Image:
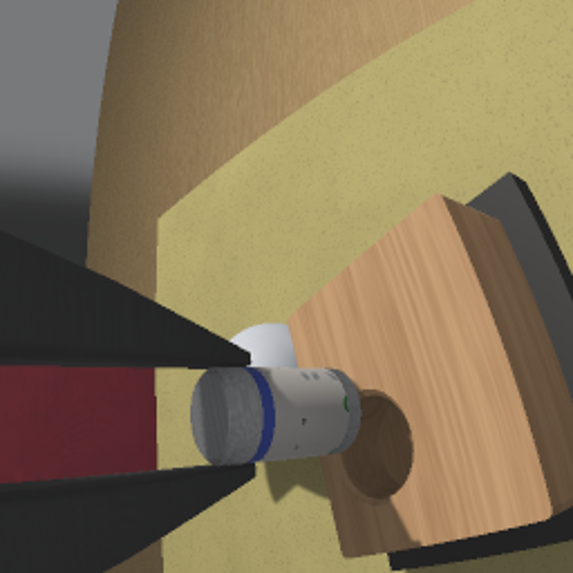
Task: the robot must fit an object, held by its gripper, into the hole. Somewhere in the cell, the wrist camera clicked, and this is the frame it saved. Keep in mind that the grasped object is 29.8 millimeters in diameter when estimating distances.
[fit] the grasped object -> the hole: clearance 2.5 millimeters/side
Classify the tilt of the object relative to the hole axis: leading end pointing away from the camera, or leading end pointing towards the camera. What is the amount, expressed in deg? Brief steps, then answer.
If it were straight, the object would be seen about 49° from end-on
It's seen about 49° from end-on
Its tail end leans 49 - 49 = 0°
Answer: 0 degrees
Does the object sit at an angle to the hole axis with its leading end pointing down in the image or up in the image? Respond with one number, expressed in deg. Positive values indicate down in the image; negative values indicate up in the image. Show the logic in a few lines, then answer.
Leading end at (336, 410)
30 mm back along its center line: (264, 414)
If it were straight, that would be at (264, 414)
The difference has a component of 0.1 px up in the image
At about 3.14 px/mm, that's 0.1 / 3.14 = 0.0 mm
Its tail end leans asin(0.0 / 30) = 0° that way
Answer: 0
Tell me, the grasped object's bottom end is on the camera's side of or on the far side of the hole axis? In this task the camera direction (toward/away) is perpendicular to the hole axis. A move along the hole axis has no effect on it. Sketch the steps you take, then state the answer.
Leading end at (336, 410), hole at (369, 447)
Gap along the axis ≈ 1.1 mm
Pushed straight in, it lands at (338, 410)
Its miss has a component of 28.4 px away from the camera
Scale that way ≈ 1.96 px/mm
Offset = 28.4 / 1.96 = 14.5 mm
Answer: far side
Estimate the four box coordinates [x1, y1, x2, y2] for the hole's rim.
[335, 395, 409, 499]
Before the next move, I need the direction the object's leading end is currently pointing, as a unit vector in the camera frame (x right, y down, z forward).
[0.83, -0.02, 0.56]
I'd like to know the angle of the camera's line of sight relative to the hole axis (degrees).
46 degrees
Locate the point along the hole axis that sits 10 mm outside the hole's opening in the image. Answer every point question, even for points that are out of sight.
(347, 450)
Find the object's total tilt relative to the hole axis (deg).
0 degrees
